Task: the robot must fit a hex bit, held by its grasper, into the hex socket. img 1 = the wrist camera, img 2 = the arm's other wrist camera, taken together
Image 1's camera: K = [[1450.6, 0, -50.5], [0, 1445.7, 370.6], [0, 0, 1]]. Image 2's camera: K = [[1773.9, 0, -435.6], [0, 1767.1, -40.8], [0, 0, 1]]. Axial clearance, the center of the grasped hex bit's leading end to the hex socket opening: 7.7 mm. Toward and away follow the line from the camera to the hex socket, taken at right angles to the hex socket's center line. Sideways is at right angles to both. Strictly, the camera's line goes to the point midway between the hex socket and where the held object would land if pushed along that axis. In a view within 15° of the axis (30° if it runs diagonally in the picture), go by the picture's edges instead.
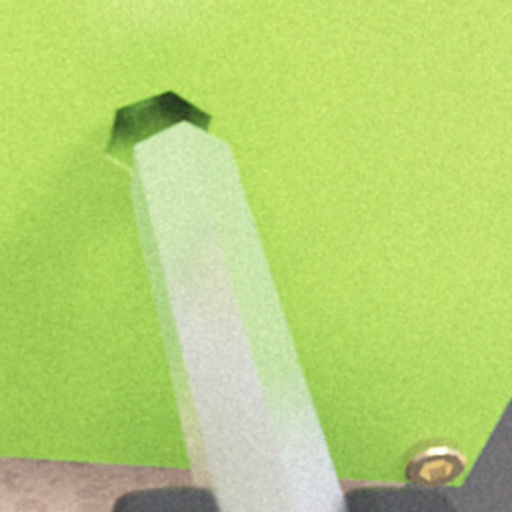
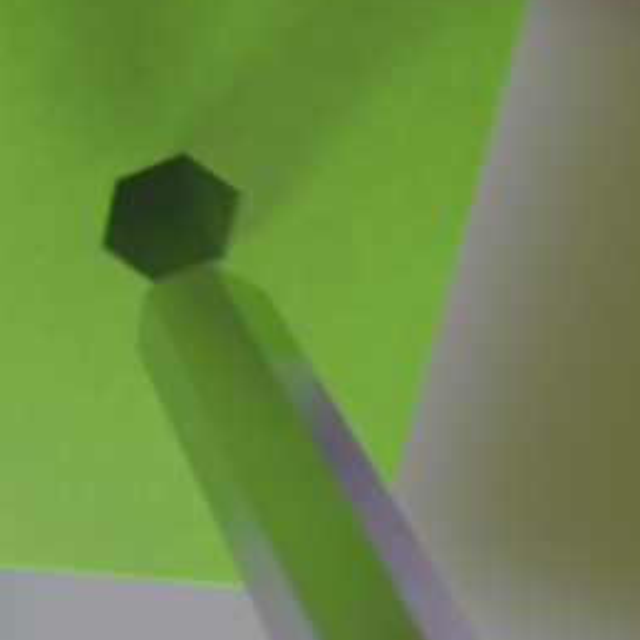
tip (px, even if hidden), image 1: [177, 164]
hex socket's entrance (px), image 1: [158, 137]
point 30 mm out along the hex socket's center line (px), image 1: [200, 390]
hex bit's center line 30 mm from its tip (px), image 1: [246, 419]
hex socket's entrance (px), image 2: [171, 218]
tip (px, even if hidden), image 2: [198, 316]
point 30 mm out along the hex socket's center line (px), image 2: [363, 478]
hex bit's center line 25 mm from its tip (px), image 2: [345, 593]
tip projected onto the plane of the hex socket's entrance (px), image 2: [160, 260]
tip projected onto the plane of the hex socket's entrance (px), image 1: [167, 107]
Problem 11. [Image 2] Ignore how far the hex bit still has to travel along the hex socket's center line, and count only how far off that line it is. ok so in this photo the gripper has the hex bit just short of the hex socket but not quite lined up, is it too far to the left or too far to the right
too far to the left
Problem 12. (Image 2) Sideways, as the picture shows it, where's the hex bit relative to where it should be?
Too far left
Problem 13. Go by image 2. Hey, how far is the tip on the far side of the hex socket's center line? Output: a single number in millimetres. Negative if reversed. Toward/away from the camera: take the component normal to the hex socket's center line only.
2
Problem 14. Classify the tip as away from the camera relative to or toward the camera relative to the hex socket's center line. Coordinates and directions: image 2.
away
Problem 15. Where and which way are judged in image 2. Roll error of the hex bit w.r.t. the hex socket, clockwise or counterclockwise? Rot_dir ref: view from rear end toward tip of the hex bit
counterclockwise
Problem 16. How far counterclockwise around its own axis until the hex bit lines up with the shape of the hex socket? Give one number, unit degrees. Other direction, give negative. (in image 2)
-6
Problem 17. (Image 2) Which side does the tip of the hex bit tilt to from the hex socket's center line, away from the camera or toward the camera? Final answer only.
toward
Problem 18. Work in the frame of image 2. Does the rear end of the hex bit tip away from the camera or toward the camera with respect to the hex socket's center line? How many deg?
away, 2°
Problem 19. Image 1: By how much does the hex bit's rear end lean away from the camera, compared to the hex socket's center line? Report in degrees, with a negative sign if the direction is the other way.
-4
